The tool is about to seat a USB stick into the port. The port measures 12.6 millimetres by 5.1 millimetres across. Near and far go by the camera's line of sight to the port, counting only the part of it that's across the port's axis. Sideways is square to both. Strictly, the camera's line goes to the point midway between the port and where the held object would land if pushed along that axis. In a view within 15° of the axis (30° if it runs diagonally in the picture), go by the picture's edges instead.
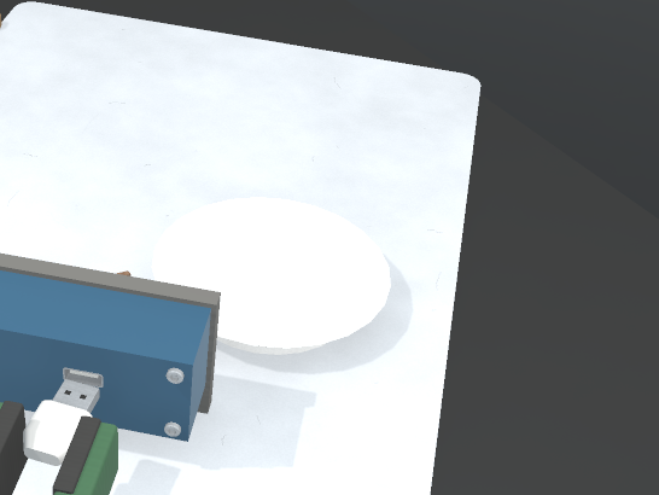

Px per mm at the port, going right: 3.0
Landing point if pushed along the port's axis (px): [89, 372]

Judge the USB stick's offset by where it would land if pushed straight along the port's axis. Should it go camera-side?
No.

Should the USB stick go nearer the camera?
No
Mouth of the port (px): [83, 377]
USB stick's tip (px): [82, 387]
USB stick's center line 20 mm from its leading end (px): [57, 430]
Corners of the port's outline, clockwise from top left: [64, 368], [101, 375], [101, 386], [65, 379]

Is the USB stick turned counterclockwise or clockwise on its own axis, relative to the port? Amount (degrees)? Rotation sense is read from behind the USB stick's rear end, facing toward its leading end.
0°
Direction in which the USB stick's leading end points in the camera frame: [0.32, -0.70, 0.64]
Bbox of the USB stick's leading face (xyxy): [65, 378, 99, 397]
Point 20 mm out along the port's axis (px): [65, 419]

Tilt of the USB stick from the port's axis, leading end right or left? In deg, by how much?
6° right

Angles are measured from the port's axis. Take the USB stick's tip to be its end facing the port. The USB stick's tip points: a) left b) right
b

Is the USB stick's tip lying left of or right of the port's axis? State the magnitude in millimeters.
1 mm right

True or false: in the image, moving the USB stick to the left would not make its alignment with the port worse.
True
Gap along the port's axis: 8 mm

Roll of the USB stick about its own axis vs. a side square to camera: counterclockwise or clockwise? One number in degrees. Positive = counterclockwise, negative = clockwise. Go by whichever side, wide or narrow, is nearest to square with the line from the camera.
23
